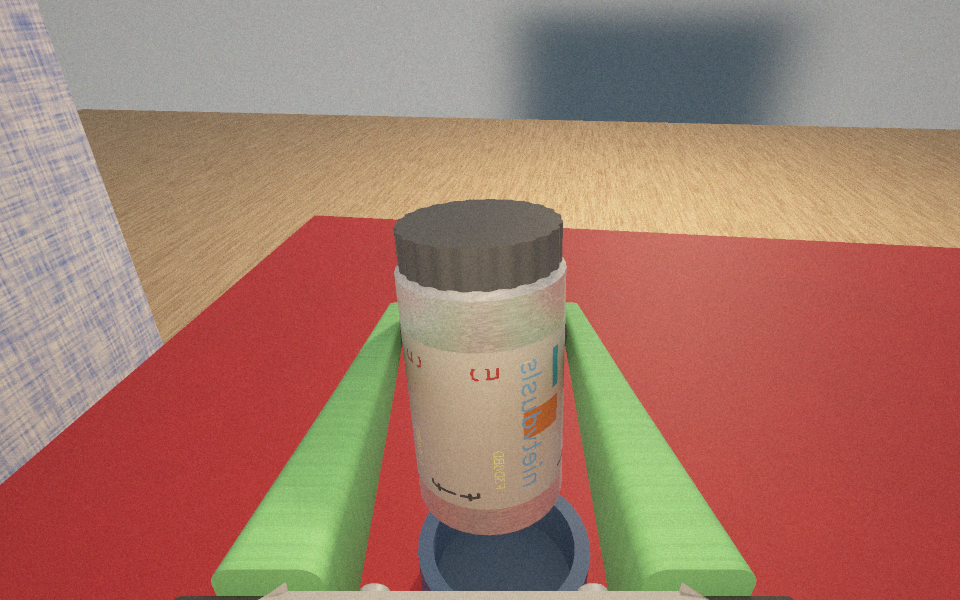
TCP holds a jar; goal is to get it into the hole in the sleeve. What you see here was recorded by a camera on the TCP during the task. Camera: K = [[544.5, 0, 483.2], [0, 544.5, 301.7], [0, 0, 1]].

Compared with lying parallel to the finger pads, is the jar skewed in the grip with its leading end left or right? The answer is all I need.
right

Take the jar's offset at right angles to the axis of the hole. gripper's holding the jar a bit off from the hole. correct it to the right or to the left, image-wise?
to the right

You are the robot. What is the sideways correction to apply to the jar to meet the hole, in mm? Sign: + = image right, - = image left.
+5.1 mm

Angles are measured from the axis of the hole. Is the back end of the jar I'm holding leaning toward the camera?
No.

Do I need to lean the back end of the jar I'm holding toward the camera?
Yes.

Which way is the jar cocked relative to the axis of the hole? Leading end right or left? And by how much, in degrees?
right, 2 deg

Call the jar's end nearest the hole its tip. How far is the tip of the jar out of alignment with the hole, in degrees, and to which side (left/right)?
2 degrees, right

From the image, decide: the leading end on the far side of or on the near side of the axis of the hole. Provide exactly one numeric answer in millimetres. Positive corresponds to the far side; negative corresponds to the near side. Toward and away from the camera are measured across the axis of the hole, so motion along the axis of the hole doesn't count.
4.2

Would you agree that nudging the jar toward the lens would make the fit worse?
No
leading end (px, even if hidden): (490, 482)
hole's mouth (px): (503, 541)
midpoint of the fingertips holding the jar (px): (483, 308)
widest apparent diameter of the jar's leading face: 129 px
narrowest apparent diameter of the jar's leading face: 94 px
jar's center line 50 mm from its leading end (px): (485, 367)
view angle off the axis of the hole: 36 deg
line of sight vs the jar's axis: 46 deg
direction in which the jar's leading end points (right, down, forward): [0.04, 0.90, 0.43]
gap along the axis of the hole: 28.1 mm
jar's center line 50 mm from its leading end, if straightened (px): (490, 375)
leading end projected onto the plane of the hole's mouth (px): (490, 531)
